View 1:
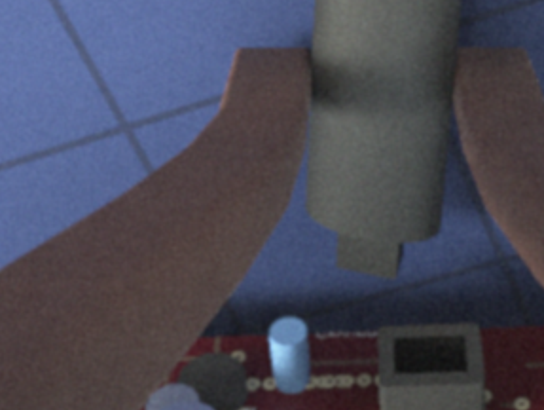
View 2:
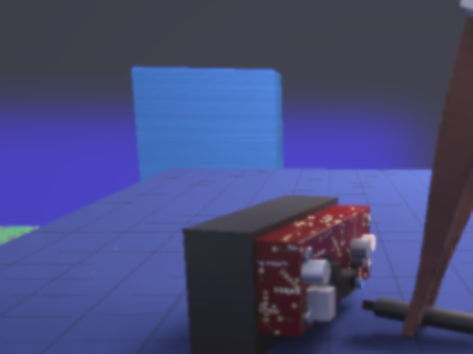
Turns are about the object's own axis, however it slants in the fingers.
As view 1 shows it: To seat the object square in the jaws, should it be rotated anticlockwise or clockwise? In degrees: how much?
14° anticlockwise
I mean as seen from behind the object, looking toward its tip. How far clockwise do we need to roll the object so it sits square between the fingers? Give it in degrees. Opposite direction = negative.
-14
